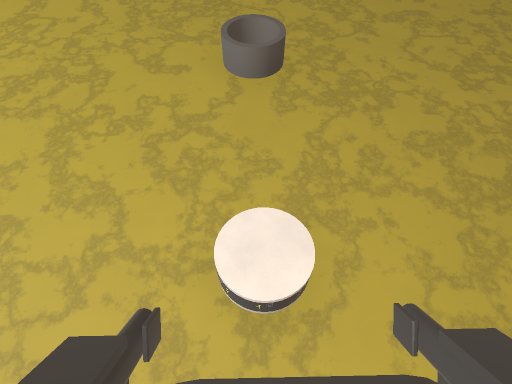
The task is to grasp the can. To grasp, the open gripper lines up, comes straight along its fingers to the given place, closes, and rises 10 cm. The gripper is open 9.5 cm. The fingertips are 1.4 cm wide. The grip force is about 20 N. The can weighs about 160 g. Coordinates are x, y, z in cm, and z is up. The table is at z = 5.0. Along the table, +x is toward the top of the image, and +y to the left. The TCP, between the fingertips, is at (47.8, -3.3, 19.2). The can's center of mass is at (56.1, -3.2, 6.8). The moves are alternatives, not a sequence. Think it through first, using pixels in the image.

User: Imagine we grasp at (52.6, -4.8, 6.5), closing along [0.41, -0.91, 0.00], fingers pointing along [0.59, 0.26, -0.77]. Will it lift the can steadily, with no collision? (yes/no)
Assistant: Open fingertips: (229, 323) and (332, 276)
Their height above the table: 1.5 cm
Way in: clear.
The fingers overlap it by 1.5 cm from their tips.
They meet a corner or a slope.
That's too steep for friction to hold.
Answer: no

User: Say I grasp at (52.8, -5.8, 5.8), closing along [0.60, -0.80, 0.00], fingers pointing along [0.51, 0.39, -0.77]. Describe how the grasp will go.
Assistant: Open fingertips: (249, 334) and (334, 266)
Their height above the table: 0.8 cm
Way in: clear.
The fingers overlap it by 1.0 cm from their tips.
They meet a corner or a slope.
That's too steep for friction to hold.
Answer: It slips out as the fingers close.

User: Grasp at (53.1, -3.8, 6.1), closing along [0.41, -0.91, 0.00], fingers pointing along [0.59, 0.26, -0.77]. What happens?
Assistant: Open fingertips: (218, 318) and (320, 272)
Their height above the table: 1.1 cm
Way in: clear.
The fingers overlap it by 2.6 cm from their tips.
They meet a corner or a slope.
That's too steep for friction to hold.
Answer: It slips out as the fingers close.

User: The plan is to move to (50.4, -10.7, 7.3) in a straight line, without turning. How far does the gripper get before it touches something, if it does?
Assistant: Path of the gripper's tip: (277, 320) to (362, 324)
Height above the table: 14.2 cm to 2.3 cm
Nothing is in the way.
Answer: All the way

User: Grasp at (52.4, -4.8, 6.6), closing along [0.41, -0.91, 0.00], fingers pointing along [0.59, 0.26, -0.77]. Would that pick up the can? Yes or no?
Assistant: Open fingertips: (229, 325) and (332, 277)
Their height above the table: 1.6 cm
Way in: clear.
The fingers overlap it by 1.2 cm from their tips.
They meet a corner or a slope.
That's too steep for friction to hold.
Answer: No
